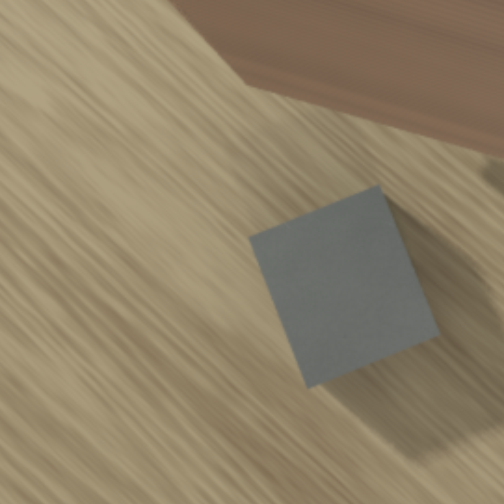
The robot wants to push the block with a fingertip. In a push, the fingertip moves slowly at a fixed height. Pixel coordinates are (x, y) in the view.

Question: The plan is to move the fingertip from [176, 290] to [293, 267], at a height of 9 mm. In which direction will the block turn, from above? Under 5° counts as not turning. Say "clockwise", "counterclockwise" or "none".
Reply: clockwise
